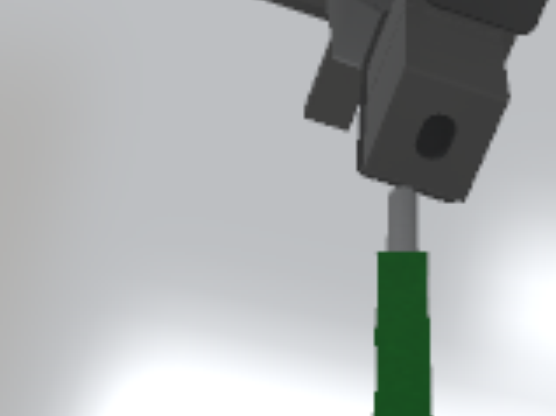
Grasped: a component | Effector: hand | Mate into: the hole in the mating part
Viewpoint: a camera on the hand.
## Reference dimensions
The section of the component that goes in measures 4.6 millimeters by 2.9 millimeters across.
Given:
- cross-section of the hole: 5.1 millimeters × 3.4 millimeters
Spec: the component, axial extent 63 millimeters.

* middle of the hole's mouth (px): [435, 137]
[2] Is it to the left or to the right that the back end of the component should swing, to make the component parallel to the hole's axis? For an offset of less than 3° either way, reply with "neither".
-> neither
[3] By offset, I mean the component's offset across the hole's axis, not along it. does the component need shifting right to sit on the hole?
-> yes
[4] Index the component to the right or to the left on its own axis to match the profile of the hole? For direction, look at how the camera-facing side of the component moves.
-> right
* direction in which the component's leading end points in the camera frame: [0.00, -0.38, 0.92]
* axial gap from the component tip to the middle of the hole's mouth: 3 mm
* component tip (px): [402, 205]
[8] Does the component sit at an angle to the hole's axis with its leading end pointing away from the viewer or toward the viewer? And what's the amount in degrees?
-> 0.6° toward
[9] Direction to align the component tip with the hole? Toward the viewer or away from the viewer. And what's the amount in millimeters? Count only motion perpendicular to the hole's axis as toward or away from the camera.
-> 6 mm toward
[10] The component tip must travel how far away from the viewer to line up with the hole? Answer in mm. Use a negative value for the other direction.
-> -6
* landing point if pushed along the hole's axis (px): [402, 189]
